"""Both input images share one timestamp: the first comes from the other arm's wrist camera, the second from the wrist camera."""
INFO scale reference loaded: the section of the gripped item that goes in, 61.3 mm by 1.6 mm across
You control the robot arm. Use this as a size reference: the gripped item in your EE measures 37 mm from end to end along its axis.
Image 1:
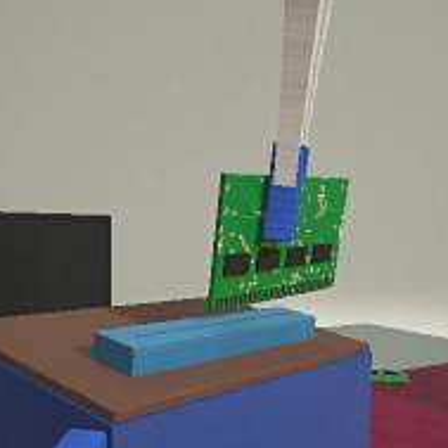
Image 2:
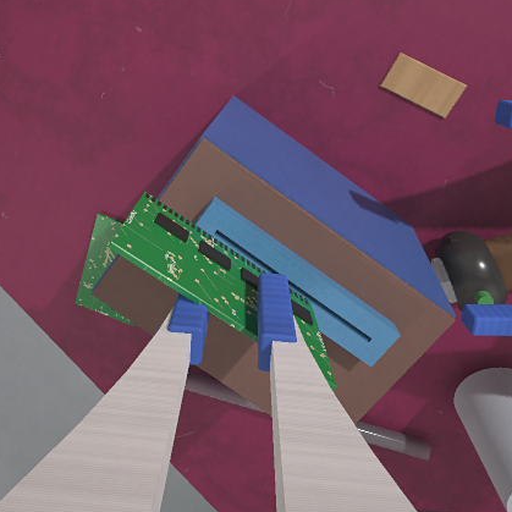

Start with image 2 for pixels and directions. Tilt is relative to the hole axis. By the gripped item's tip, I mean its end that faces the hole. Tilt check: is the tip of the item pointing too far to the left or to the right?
left
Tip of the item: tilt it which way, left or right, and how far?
3° to the right
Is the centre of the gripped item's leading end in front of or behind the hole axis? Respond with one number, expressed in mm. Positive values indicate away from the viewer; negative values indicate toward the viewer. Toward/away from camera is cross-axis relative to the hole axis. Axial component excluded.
-14.8
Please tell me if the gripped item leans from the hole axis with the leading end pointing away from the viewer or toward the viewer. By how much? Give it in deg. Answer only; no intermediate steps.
toward, 1 deg
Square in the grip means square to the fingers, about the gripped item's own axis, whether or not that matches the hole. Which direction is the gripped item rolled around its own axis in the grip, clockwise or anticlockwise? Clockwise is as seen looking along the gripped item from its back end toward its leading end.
clockwise
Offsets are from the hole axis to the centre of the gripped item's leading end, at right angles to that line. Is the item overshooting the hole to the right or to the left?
left
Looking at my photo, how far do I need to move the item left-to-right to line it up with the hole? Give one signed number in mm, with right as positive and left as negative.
+20.2 mm
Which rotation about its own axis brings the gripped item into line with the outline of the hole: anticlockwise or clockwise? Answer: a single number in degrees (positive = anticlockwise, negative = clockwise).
0
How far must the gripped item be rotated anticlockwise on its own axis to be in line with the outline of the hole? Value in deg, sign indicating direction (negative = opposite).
0
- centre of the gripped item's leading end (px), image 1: [277, 298]
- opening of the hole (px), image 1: [221, 323]
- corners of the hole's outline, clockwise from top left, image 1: [134, 335], [282, 312], [287, 314], [140, 337]
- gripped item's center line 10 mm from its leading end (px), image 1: [281, 266]
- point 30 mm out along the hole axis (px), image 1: [235, 216]
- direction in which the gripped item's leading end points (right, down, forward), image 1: [-0.12, 0.96, 0.24]
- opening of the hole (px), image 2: [294, 287]
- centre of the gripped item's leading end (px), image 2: [228, 249]
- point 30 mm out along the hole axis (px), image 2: [302, 344]
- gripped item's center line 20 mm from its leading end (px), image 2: [227, 281]
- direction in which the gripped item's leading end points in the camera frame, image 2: [0.01, -0.22, 0.97]
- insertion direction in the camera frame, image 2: [0.07, -0.21, 0.98]
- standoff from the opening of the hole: 5.3 mm
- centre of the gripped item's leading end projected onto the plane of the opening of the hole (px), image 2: [229, 242]
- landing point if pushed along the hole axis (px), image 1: [275, 314]
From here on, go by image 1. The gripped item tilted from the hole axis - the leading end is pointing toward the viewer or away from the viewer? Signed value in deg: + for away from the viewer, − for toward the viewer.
3
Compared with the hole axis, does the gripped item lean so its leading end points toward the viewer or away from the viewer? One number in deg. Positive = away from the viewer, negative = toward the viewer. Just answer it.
3
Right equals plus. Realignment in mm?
-15.2 mm
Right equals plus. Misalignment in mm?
15.2 mm
